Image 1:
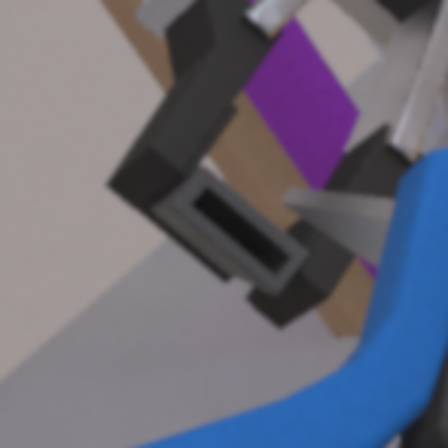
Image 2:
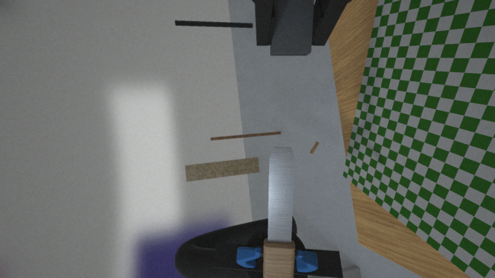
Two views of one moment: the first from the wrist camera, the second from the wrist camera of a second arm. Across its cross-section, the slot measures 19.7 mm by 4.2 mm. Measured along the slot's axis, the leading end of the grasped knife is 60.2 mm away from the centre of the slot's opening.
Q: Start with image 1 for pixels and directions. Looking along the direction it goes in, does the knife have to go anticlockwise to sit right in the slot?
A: No
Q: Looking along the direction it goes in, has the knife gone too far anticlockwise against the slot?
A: Yes
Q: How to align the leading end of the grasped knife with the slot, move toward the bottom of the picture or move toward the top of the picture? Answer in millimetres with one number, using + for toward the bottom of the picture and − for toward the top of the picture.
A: 4
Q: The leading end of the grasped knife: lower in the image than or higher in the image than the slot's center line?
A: Higher
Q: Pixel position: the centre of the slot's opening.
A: (241, 231)
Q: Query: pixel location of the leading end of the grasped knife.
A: (325, 228)
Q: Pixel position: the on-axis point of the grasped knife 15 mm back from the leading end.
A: (357, 235)
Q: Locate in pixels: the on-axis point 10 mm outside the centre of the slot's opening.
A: (253, 234)
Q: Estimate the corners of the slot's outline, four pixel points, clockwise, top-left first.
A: (207, 185), (292, 256), (276, 277), (190, 205)
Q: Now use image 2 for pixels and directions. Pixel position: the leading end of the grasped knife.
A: (282, 147)
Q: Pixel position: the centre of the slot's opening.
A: (289, 54)
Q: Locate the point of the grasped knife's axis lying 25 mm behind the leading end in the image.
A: (281, 181)
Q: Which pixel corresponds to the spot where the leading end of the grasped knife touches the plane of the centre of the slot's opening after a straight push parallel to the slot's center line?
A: (285, 53)
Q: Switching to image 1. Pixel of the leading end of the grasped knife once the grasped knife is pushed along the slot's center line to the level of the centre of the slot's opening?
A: (236, 209)
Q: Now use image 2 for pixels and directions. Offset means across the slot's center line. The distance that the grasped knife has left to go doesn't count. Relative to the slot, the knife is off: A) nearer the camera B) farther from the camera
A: A
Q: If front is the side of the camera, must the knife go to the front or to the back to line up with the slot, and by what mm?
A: To the back, 3 mm.
